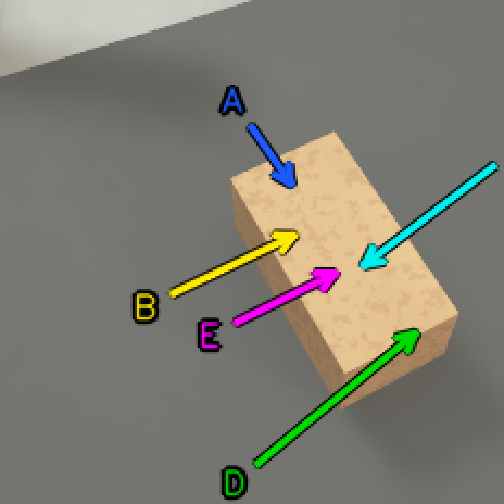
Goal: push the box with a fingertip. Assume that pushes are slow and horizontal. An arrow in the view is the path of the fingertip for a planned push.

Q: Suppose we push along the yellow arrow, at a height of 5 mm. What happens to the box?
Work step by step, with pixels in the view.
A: The push goes from (172, 293) to (294, 235).
In the view, it goes mostly right.
The center of mass is at (337, 266). Projected to the push's height, it's at (335, 281).
The push's line passes above the center of mass.
Pushing right, above the center of mass, turns it clockwise.
Answer: It slides, and turns clockwise by about 30° (seen from above).
